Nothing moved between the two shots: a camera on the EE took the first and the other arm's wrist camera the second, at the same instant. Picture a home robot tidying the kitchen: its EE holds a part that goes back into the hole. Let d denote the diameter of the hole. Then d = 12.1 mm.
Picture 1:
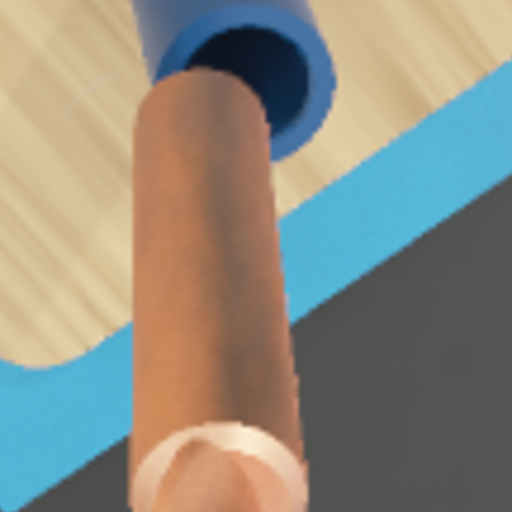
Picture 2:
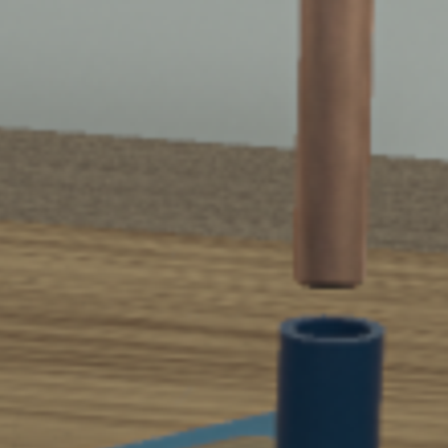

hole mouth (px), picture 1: [245, 88]
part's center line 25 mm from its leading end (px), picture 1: [207, 266]
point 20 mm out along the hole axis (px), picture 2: [337, 206]
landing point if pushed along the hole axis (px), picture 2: [327, 320]
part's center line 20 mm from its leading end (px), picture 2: [332, 162]
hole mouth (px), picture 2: [332, 328]
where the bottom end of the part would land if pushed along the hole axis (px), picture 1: [192, 94]
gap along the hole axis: 6 mm
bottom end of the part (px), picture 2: [329, 285]
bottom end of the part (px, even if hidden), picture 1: [199, 123]

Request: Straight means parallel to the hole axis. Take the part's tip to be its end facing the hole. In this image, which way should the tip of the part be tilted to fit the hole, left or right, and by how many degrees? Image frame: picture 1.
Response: Left, 5 degrees
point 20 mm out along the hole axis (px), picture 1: [278, 191]

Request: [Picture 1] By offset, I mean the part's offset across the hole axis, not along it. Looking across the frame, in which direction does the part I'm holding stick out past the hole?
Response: To the left.

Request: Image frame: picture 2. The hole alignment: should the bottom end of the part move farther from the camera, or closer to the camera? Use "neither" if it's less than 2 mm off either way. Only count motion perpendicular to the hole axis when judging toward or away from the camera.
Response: closer

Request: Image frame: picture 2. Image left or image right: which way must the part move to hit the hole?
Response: Image right

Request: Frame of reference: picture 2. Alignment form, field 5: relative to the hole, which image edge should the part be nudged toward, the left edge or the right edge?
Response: Right edge
